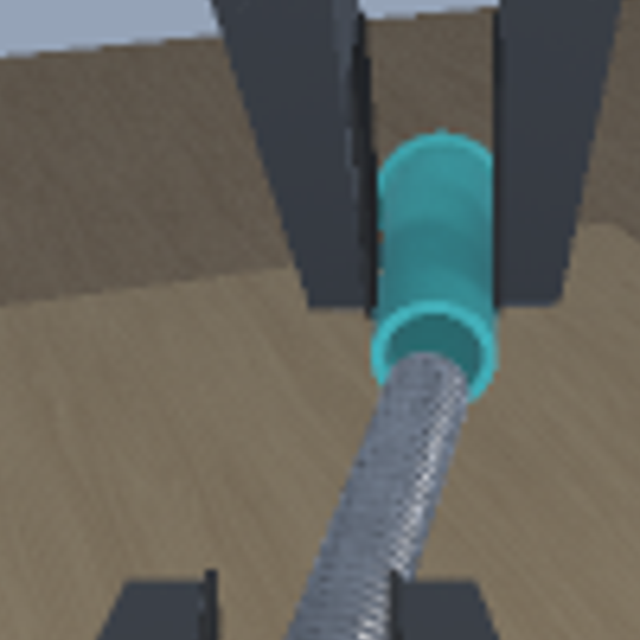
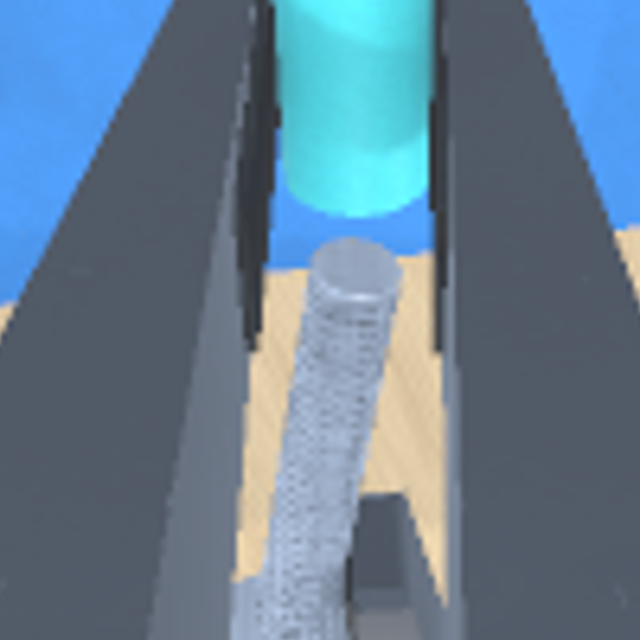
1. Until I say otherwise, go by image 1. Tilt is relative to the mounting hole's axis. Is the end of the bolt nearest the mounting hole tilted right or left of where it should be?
right
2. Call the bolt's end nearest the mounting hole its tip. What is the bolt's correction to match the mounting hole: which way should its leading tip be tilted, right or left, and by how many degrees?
Left, 8.9 degrees
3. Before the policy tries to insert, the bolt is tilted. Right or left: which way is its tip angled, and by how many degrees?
Right, 8.9 degrees
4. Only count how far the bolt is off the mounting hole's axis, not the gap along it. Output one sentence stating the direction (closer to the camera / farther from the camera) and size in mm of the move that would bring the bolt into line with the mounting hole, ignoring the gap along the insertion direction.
Move it 1.8 mm farther from the camera.
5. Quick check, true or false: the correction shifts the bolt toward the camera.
False
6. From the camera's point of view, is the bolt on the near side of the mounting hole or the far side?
The near side.
